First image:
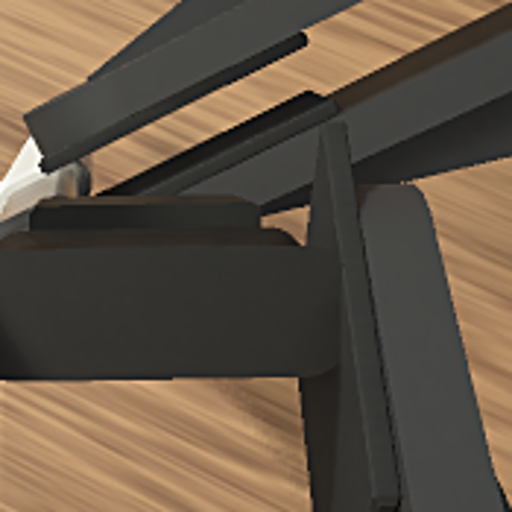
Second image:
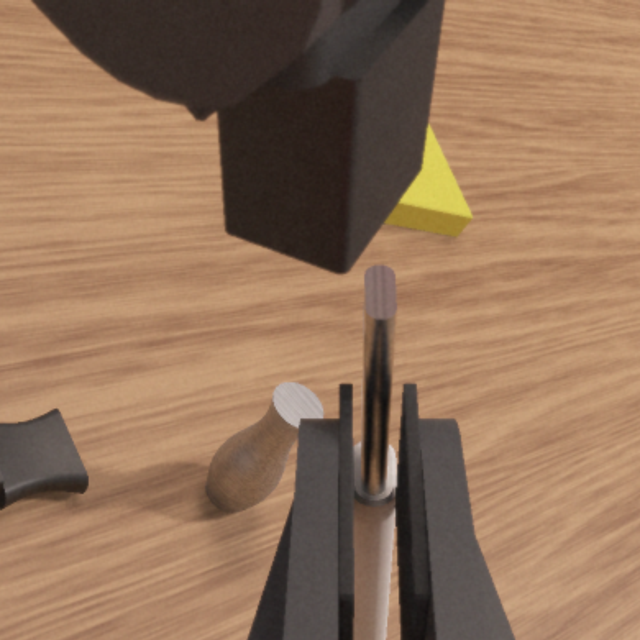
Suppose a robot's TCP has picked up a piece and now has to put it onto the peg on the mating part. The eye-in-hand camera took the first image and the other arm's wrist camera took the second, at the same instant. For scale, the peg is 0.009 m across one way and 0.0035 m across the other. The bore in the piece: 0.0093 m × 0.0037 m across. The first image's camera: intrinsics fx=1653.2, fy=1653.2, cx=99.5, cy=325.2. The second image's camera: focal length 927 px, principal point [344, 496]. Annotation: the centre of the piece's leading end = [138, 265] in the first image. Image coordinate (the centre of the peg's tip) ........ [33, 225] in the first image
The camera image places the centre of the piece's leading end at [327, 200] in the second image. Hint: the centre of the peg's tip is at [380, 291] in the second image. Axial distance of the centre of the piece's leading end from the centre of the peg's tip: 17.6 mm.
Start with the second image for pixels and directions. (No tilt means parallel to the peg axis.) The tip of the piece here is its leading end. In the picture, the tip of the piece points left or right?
left
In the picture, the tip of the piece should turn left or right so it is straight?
right
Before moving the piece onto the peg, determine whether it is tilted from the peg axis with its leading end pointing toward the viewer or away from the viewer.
away
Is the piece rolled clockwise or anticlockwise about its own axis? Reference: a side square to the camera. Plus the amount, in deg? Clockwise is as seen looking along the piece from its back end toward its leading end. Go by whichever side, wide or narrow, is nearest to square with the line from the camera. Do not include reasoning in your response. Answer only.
clockwise, 25°
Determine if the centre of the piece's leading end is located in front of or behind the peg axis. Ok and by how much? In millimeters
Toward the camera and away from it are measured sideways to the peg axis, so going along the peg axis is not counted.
in front, 8.1 mm
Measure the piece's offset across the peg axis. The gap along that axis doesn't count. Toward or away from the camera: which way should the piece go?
Away from the camera
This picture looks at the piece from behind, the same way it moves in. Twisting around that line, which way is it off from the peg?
Clockwise.
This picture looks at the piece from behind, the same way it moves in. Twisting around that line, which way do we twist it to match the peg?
Counterclockwise.
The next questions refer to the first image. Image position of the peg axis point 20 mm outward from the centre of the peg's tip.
[25, 252]
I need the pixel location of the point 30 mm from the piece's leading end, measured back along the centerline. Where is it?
[153, 299]
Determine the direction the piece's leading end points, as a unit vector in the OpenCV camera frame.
[-0.01, -0.11, 0.99]
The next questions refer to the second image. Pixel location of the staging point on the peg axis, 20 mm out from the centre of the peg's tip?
[387, 126]
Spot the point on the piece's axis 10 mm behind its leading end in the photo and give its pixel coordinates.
[331, 98]
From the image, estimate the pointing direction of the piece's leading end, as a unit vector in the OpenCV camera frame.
[-0.05, 0.57, 0.82]
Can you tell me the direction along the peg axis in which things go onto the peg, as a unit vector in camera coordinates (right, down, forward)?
[0.00, 0.60, 0.80]
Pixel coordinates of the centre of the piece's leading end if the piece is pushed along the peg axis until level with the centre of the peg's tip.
[329, 342]
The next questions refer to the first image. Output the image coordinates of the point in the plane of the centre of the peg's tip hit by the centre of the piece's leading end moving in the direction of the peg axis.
[133, 240]
